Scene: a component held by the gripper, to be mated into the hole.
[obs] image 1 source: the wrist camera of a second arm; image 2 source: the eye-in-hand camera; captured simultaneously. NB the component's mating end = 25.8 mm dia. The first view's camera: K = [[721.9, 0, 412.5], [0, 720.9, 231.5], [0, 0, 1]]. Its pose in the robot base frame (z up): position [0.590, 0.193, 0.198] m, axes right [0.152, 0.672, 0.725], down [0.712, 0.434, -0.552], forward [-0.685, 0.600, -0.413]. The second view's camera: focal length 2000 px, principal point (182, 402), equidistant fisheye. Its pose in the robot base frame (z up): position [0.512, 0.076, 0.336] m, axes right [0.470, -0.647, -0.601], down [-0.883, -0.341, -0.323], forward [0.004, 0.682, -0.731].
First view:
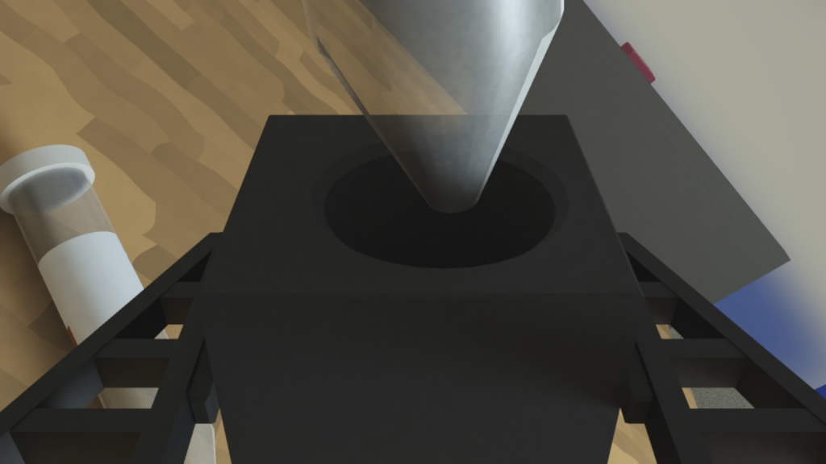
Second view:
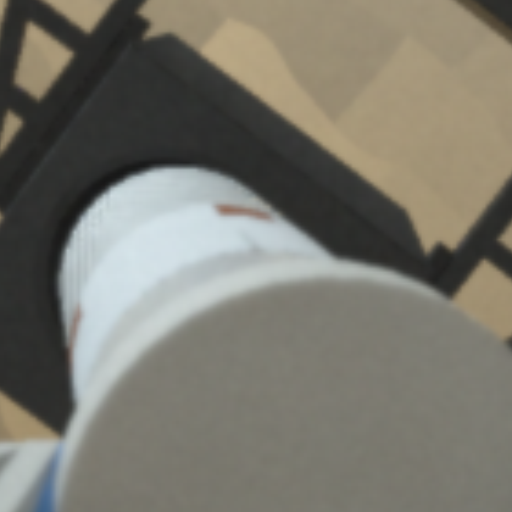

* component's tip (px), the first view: (452, 196)
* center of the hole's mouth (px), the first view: (439, 192)
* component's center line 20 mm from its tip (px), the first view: (437, 43)
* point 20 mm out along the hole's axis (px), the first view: (443, 35)
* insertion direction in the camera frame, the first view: [0.00, 0.83, 0.55]
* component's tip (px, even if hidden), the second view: (163, 258)
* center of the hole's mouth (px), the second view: (163, 279)
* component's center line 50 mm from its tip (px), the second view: (201, 324)
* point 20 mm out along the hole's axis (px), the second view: (150, 304)
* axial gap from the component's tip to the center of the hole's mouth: 0.6 mm
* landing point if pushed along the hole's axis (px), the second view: (163, 257)
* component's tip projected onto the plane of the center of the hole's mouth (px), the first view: (452, 201)
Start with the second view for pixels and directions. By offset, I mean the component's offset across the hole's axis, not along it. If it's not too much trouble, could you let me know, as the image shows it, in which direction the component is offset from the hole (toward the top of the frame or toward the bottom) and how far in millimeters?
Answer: Toward the top of the frame, 2.6 mm
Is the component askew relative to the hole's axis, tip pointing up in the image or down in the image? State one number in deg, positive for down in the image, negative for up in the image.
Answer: 0
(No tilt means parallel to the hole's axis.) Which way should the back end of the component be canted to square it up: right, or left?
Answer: It should be canted left.
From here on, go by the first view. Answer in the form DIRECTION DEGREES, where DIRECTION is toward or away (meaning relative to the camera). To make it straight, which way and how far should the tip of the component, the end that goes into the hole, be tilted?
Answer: toward 6
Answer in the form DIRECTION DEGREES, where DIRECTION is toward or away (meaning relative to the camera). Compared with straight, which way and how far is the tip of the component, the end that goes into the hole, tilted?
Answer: away 6
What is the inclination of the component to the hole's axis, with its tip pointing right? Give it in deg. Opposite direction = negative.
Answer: 6
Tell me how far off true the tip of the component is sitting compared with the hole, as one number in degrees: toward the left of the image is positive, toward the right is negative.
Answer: -6°
